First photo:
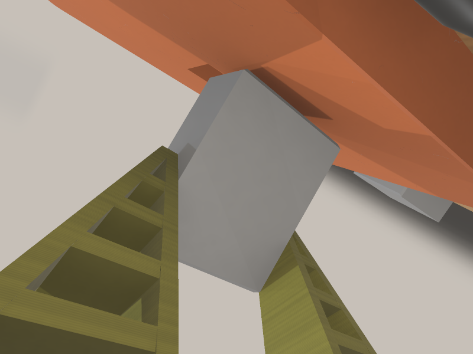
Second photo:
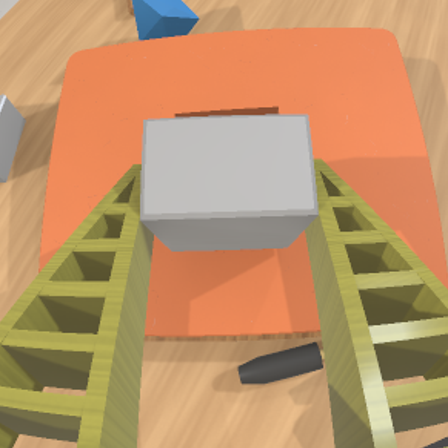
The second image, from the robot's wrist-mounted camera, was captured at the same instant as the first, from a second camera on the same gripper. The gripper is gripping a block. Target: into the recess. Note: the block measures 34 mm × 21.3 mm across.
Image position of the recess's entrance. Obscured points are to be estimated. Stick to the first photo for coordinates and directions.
(241, 95)
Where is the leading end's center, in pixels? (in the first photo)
(275, 109)
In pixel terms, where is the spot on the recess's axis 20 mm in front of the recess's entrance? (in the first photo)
(214, 147)
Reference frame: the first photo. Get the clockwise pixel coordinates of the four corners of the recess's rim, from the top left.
(187, 69), (208, 63), (297, 123), (264, 118)
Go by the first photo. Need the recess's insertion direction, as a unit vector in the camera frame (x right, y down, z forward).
[0.46, -0.88, -0.03]
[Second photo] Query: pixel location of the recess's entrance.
(227, 139)
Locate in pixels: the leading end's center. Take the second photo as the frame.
(228, 215)
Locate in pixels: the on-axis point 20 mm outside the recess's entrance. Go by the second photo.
(221, 108)
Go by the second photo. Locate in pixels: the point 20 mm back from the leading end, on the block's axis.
(228, 197)
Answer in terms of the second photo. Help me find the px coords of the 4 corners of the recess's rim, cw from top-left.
(174, 113), (278, 106), (284, 168), (172, 175)
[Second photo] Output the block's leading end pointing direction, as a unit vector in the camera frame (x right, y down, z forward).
[0.02, 0.24, 0.97]
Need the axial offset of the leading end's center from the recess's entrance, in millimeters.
3.8
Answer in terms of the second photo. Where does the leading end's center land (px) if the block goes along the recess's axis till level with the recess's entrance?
(229, 218)
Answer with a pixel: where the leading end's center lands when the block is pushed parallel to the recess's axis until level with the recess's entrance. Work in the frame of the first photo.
(282, 97)
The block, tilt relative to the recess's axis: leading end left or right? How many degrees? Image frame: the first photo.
3° right
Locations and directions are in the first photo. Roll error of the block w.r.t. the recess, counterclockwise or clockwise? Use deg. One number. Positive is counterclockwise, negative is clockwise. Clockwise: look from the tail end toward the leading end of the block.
0
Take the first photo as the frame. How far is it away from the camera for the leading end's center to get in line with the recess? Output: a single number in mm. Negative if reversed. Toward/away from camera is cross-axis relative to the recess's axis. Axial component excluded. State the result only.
+24.9
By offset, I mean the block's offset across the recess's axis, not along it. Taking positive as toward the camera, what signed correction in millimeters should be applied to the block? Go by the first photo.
-24.9 mm
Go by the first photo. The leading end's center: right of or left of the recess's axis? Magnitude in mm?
11.1 mm right
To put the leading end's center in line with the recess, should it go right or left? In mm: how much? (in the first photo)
11.1 mm left
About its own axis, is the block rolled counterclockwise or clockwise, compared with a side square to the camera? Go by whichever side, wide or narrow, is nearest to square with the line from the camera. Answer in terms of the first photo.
Clockwise
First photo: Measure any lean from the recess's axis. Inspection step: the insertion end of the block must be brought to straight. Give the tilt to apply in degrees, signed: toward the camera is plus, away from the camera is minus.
4°
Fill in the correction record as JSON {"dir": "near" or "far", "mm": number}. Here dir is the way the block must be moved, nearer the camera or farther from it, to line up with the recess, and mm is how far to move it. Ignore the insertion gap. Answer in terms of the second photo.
{"dir": "far", "mm": 26.8}
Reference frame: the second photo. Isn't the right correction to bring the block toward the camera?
No
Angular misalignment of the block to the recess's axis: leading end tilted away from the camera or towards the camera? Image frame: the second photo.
Away
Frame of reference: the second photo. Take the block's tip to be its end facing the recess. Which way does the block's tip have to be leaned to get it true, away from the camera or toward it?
Toward
